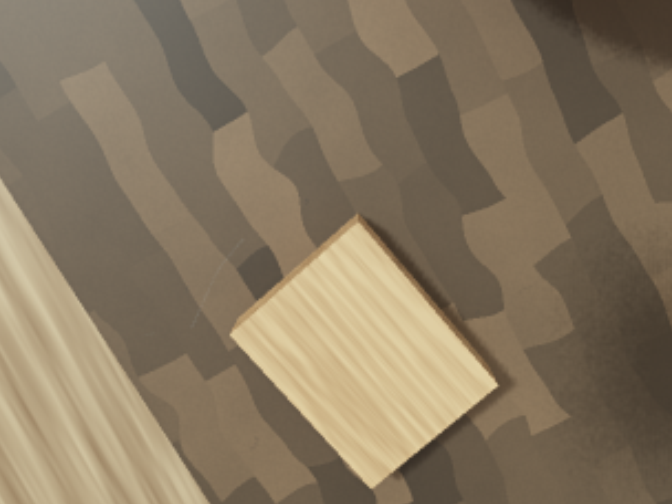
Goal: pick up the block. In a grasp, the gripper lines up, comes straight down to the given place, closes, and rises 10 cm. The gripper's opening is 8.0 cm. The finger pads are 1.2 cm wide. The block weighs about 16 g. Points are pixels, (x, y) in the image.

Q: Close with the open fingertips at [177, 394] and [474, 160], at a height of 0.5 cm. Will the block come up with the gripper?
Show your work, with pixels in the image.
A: Way in: clear.
The fingers overlap it by 1.3 cm from their tips.
Width at the pads: 3.4 cm
Once gripped, the pads press on it head-on.
Weight: about 16 g
Center of mass: [364, 350], 1.9 cm horizontally from the middle of where it's gripped
The pads can hold that.
Answer: Yes
